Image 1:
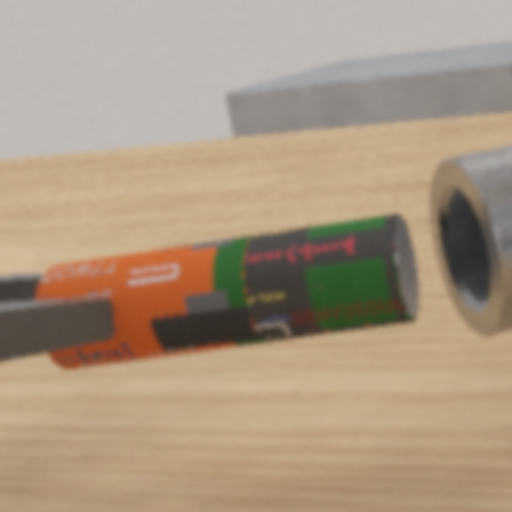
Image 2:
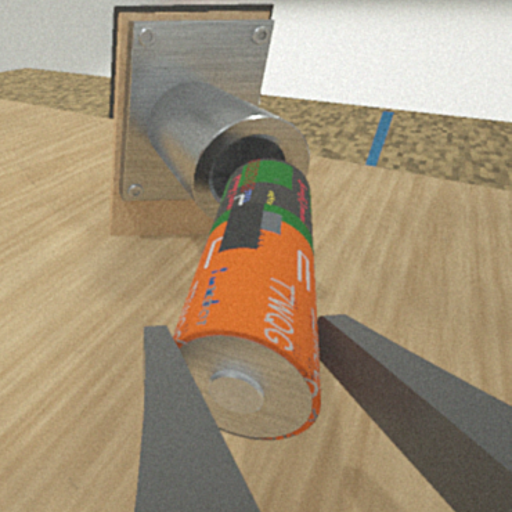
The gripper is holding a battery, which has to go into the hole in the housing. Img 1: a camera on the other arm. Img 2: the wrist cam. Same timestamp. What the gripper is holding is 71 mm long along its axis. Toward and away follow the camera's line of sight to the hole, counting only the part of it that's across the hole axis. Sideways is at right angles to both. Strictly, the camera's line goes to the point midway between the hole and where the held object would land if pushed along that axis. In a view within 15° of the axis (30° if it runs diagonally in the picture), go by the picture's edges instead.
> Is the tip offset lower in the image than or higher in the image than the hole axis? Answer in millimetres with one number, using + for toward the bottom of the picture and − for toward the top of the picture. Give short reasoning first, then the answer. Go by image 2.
Tip at [266, 194], hole at [250, 174]
Gap along the axis ≈ 11.5 mm
Pushed straight in, it lands at [248, 178]
Its miss has a component of 4.8 px toward the bottom of the picture
Scale that way ≈ 3.55 px/mm
Offset = 4.8 / 3.55 = 1.4 mm
Final answer: 1.4
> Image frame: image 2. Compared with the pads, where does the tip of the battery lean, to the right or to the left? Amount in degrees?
29 degrees right
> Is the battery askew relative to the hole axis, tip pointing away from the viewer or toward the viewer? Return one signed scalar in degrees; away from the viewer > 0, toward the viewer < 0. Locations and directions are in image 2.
22
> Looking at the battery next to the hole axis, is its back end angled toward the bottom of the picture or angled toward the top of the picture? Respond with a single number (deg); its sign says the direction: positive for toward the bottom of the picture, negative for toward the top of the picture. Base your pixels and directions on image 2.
19
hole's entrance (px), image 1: [463, 248]
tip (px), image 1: [408, 267]
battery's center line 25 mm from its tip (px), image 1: [281, 285]
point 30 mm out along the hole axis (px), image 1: [313, 284]
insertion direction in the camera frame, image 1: [0.91, -0.21, 0.37]
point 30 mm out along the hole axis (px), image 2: [308, 221]
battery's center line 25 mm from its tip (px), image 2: [259, 237]
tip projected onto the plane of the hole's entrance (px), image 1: [463, 254]
